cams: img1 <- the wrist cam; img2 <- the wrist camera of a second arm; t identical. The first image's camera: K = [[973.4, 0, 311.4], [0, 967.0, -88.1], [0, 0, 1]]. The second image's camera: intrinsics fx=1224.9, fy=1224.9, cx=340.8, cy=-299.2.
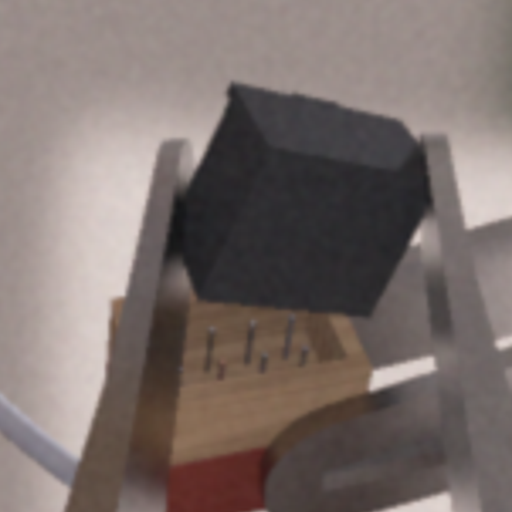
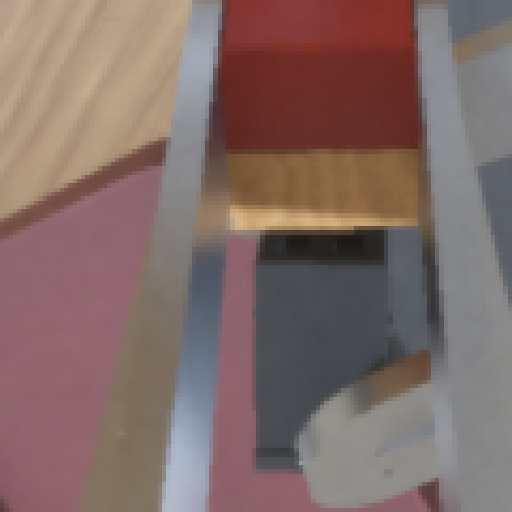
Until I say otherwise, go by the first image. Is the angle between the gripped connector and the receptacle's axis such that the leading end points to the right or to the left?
Left

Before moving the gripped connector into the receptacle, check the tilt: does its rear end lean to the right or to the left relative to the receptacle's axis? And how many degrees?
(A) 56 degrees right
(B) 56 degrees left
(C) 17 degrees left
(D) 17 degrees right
D

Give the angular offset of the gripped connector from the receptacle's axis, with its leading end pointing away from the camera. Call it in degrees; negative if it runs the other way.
-8

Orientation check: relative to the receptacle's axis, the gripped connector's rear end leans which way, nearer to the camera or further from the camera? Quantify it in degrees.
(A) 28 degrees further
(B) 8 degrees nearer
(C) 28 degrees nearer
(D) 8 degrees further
D

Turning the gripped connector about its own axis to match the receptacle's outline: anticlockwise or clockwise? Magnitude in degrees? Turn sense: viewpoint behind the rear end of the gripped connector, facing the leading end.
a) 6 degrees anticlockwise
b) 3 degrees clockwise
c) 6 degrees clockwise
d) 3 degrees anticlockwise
b

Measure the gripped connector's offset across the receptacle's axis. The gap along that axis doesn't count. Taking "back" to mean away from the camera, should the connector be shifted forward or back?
forward

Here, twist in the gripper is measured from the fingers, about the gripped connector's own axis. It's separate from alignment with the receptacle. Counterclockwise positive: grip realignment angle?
-25°

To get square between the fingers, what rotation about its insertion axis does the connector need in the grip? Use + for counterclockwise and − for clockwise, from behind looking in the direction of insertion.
-25°

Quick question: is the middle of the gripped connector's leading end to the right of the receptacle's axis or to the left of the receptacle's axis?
Right
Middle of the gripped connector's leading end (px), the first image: (268, 273)
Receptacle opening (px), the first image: (239, 333)
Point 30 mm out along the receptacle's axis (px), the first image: (263, 154)
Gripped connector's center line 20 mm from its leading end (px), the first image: (330, 153)
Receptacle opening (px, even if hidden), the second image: (326, 122)
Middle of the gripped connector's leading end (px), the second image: (327, 205)
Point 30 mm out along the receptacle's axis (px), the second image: (334, 306)
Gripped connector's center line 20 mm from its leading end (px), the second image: (328, 364)
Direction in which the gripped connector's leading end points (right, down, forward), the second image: [-0.01, -1.00, -0.06]
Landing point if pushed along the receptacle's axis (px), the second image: (324, 141)
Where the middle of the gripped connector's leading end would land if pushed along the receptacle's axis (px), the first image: (260, 328)
